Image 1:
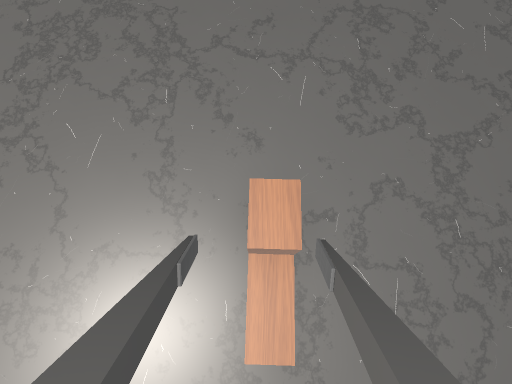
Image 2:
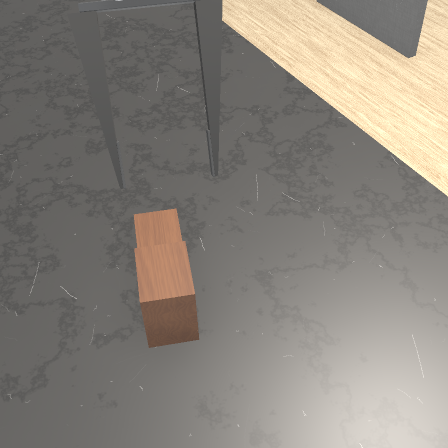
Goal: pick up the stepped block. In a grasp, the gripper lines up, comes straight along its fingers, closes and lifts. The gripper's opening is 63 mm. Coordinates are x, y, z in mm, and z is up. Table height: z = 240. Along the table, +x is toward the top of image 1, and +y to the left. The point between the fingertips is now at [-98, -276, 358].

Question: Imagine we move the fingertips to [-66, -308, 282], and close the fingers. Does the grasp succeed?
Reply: No.
